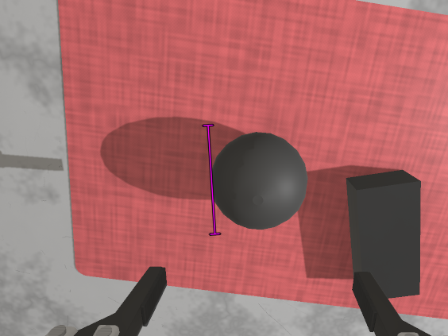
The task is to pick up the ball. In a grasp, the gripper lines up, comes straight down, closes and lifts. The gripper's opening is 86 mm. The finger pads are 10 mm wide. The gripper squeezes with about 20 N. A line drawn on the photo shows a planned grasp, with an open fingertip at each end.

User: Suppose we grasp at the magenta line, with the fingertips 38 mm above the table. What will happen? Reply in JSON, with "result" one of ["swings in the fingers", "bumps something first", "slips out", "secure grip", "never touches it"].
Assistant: {"result": "slips out"}
